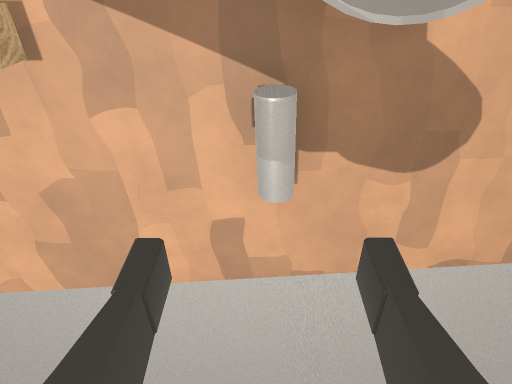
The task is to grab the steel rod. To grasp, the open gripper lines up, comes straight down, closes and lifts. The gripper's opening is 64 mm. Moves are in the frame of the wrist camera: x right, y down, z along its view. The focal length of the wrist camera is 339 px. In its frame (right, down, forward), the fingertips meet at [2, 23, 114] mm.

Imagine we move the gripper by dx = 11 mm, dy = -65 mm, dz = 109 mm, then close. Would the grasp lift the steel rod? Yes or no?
No
